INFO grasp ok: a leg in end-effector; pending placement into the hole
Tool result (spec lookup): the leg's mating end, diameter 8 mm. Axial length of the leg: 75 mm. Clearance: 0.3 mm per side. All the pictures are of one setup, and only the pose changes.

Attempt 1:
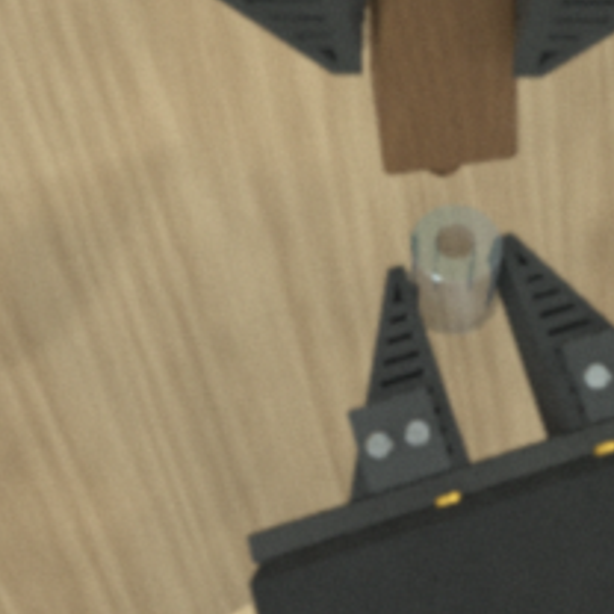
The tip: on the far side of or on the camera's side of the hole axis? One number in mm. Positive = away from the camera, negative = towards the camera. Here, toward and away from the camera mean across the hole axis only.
+2.0
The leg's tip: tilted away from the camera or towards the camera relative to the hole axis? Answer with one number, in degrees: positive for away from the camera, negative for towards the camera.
+11
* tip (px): (443, 159)
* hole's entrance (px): (455, 241)
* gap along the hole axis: 26.3 mm

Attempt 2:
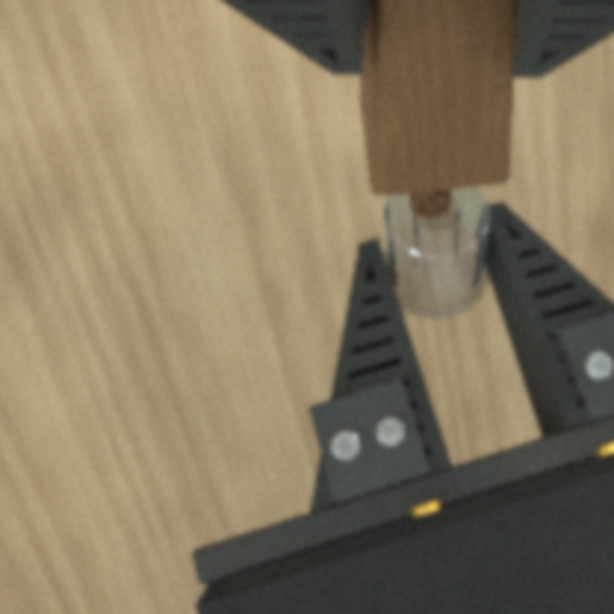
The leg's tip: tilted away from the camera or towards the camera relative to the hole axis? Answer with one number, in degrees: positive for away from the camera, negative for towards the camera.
-1
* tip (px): (429, 202)
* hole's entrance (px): (436, 211)
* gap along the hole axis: 2.9 mm

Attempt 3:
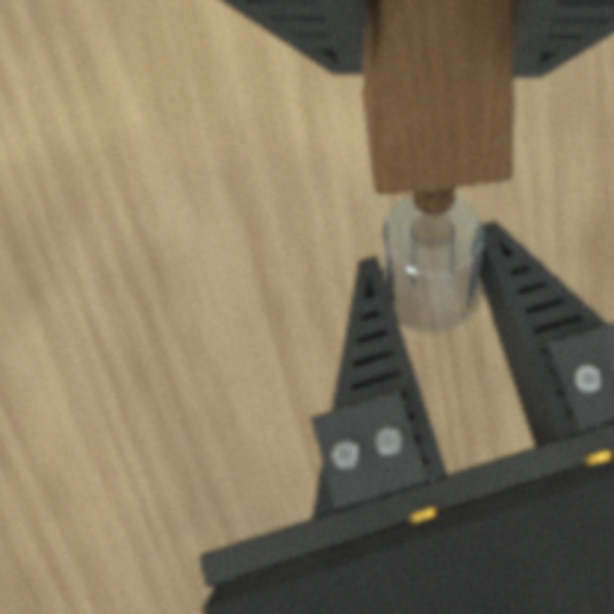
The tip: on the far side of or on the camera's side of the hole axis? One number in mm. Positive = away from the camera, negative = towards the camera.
0.0
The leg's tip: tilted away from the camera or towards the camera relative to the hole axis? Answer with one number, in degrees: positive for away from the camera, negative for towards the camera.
0
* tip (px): (433, 199)
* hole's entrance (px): (432, 230)
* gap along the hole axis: 10.8 mm

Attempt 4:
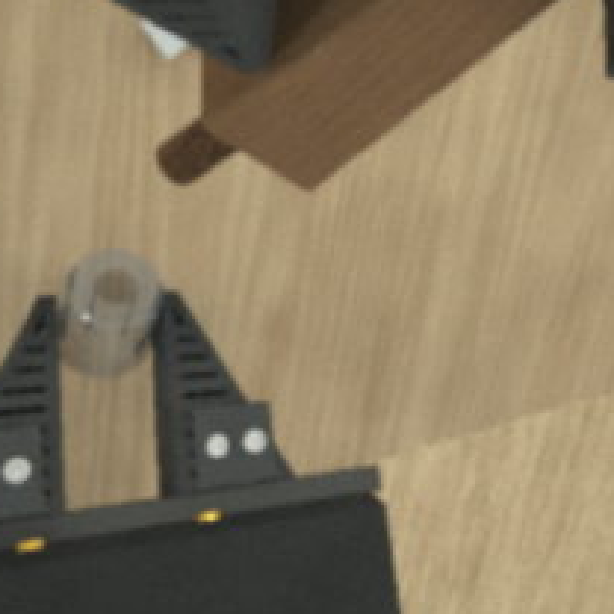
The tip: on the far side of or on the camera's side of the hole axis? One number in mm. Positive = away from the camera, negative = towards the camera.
-6.4
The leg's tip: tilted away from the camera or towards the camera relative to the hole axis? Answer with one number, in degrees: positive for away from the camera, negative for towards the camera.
-7
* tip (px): (174, 165)
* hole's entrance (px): (116, 286)
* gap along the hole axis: 52.7 mm

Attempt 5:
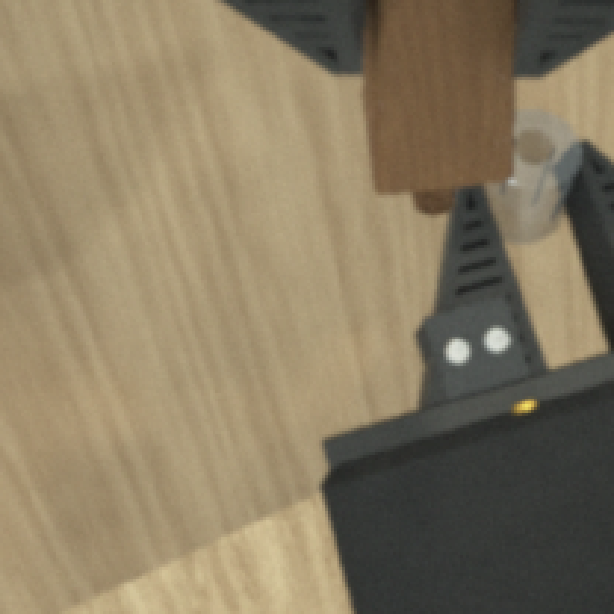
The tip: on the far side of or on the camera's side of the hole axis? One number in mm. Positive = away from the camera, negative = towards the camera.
-23.6
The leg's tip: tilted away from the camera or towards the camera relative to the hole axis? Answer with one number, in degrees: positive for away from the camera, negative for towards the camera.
-5
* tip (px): (433, 199)
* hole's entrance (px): (533, 147)
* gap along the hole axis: 11.4 mm

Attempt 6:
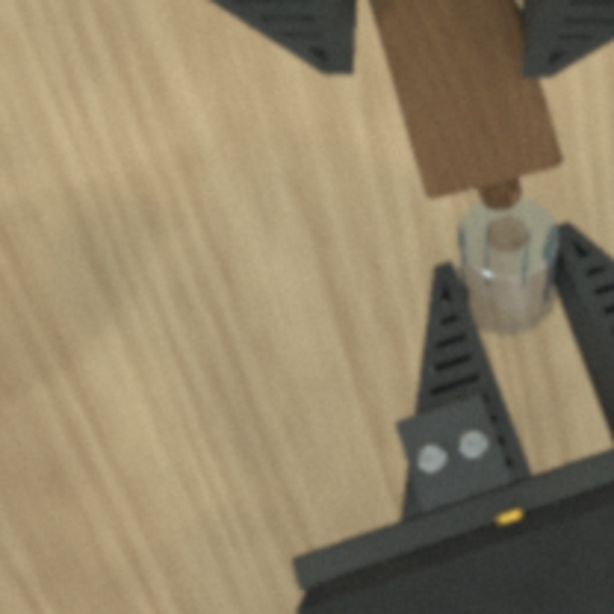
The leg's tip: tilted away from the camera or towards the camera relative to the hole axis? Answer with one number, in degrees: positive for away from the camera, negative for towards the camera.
+1
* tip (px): (501, 193)
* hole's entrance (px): (507, 234)
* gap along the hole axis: 14.0 mm

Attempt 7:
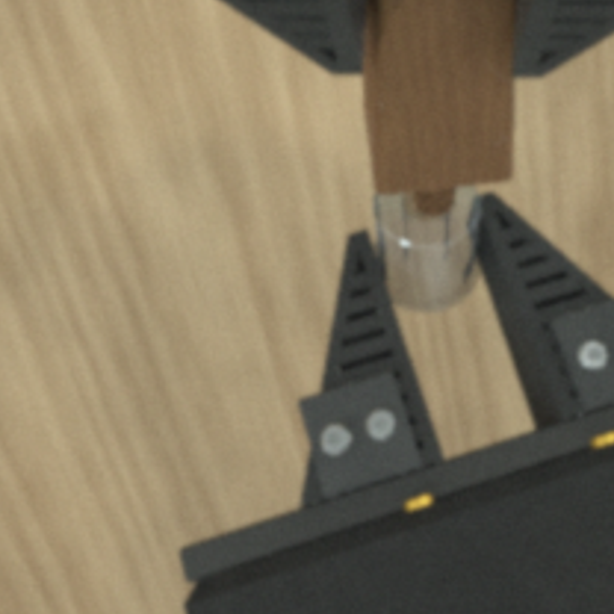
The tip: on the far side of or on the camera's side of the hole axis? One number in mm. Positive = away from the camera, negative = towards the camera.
+0.3
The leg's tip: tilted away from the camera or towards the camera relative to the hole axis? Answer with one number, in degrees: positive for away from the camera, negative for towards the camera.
0
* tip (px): (433, 199)
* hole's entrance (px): (426, 201)
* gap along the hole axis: 0.2 mm

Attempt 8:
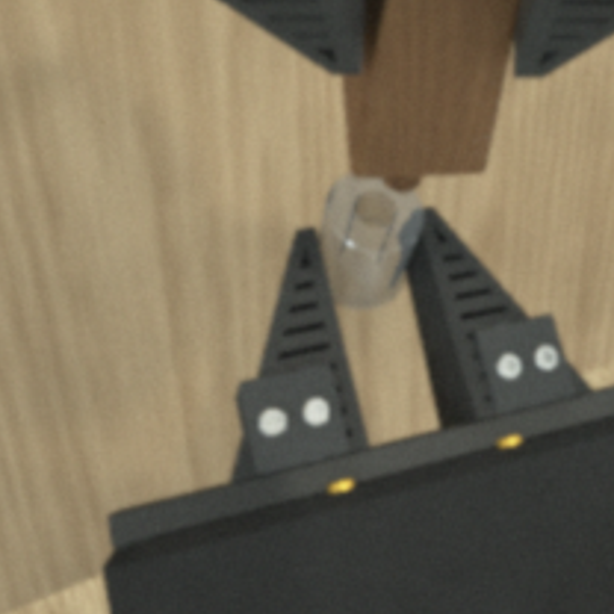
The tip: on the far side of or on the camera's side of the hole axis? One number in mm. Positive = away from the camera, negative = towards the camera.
+1.3
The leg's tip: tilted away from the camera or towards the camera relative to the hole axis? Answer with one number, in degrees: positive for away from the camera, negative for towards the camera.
+6
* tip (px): (401, 175)
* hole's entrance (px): (375, 209)
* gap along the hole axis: 11.6 mm
